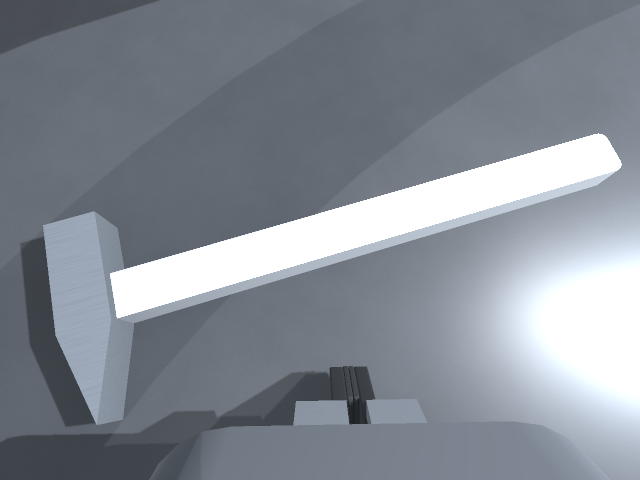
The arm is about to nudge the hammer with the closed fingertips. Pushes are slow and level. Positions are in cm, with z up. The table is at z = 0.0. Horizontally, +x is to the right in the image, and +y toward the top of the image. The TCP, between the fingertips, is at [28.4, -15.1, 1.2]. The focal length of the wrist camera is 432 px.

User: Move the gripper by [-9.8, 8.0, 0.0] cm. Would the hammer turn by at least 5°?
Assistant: Yes

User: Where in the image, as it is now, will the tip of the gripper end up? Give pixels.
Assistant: [129, 199]

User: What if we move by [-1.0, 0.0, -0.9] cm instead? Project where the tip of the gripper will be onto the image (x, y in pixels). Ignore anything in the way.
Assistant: [322, 385]

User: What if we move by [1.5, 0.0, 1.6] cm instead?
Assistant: [393, 386]

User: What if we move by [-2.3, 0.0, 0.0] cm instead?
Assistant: [289, 385]
